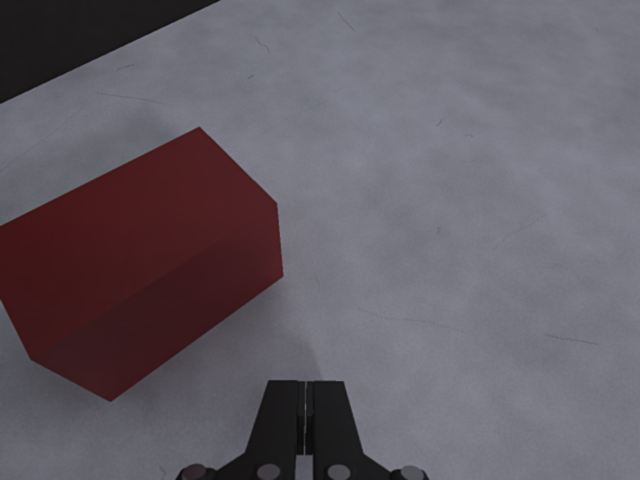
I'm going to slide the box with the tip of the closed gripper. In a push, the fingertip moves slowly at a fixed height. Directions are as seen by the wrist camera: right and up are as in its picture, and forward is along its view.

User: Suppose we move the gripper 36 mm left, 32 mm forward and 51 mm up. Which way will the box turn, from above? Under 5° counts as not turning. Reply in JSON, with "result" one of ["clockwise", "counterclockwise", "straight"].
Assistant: {"result": "counterclockwise"}
